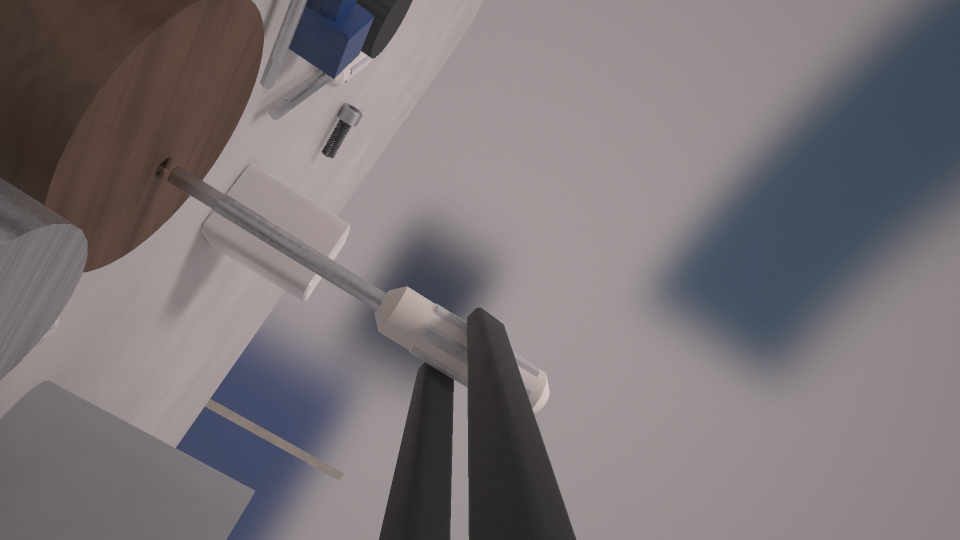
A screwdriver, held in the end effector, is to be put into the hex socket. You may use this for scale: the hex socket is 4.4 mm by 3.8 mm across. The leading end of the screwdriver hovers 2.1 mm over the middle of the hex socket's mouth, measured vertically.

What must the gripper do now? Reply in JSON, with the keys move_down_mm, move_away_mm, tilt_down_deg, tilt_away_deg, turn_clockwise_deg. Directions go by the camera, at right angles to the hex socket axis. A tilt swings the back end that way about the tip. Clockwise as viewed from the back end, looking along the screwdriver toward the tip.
{"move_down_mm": 0.0, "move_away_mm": 0.0, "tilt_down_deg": 0, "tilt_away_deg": 0, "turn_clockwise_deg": -6}
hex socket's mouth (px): (163, 167)
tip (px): (173, 174)
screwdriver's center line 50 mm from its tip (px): (396, 311)
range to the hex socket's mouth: 12.9 cm
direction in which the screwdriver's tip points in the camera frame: [-0.83, -0.53, -0.16]
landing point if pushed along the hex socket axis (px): (163, 167)
